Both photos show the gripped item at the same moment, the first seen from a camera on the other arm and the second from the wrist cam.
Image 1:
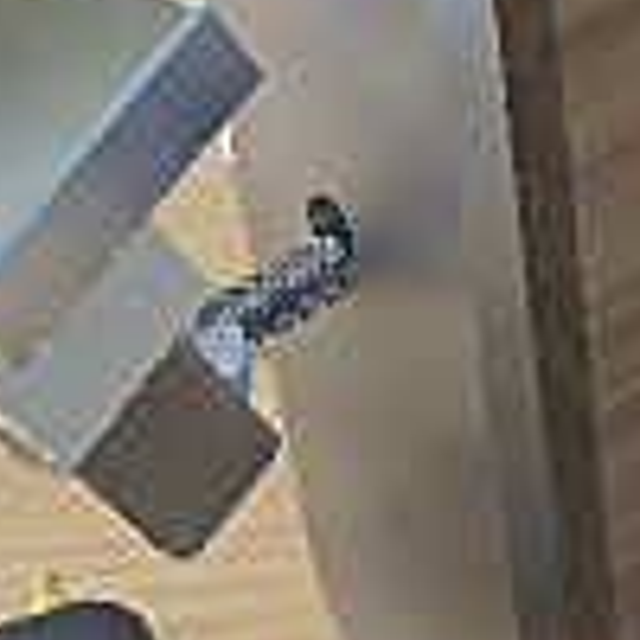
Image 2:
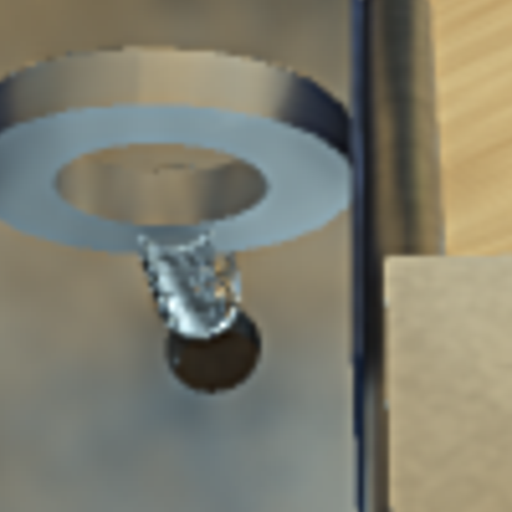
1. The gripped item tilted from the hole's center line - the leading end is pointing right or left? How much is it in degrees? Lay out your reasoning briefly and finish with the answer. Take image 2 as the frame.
Leading end at (199, 297)
30 mm back along its center line: (151, 115)
If it were straight, that would be at (151, 115)
The difference has a component of 0.0 px right
At about 18.07 px/mm, that's 0.0 / 18.07 = 0.0 mm
Its rear end leans asin(0.0 / 30) = 0° that way
=> 0°
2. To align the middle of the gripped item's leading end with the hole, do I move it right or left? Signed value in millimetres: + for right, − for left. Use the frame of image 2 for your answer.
0.1
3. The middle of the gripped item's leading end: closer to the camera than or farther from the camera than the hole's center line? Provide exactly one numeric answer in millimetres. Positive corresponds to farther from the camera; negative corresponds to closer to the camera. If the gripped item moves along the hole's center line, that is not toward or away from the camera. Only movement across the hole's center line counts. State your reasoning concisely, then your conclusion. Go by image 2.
Image 2: leading end at (199, 297), hole at (213, 347)
Image 1: leading end at (336, 266), hole at (329, 227)
Let g be the gap along the axis, d the offset away from image 2's camera, and s the offset to the right in image 2
s ≈ -0.1 mm
In image 2 it looks 3.6 mm out along the axis: 0.33 g + 0.95 d = 3.6
In image 1 it looks 1.0 mm out along the axis: 0.87 g + 0.16 d + 0.47 s = 1.0
Solving: g = 0.5 mm, d = 3.6 mm
=> 3.6
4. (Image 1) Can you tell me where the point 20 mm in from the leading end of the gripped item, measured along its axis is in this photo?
(157, 363)
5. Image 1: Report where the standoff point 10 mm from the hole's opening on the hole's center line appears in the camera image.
(241, 273)
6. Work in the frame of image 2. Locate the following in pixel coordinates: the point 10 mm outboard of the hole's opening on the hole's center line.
(200, 297)
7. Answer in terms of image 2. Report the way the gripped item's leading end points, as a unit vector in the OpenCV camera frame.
[-0.01, 0.40, 0.92]
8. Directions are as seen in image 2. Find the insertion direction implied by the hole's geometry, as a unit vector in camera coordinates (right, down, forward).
[-0.01, 0.40, 0.92]
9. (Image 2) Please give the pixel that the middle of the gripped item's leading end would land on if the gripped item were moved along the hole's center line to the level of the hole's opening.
(199, 300)
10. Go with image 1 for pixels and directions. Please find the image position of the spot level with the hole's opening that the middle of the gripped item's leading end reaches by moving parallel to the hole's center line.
(342, 263)
